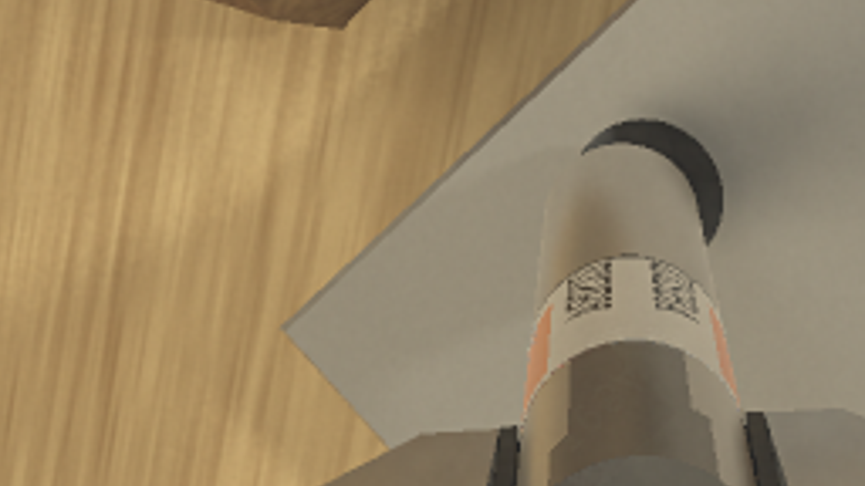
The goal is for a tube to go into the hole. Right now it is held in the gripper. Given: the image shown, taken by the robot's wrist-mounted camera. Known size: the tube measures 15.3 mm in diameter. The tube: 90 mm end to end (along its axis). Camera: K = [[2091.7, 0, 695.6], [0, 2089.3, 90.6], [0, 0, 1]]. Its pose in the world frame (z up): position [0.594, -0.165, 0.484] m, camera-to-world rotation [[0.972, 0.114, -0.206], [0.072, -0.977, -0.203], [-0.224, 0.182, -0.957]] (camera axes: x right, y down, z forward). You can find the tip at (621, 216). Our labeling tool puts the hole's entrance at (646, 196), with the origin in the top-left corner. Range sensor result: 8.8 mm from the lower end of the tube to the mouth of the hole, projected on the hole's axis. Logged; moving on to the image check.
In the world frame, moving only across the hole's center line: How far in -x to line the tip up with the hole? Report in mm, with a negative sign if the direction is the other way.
-0.4
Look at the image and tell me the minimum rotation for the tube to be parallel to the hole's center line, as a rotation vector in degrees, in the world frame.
[2, -16, 0]
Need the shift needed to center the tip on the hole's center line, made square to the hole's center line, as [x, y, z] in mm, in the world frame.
[0.4, 0.1, 0.0]
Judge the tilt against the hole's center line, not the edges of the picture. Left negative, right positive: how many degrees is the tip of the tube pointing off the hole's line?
-15.7°
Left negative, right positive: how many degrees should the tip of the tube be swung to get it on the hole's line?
15.7°
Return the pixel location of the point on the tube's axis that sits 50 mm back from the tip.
(629, 370)
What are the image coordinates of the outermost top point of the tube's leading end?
(620, 149)
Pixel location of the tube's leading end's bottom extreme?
(621, 283)
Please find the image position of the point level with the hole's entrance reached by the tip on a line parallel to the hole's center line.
(643, 196)
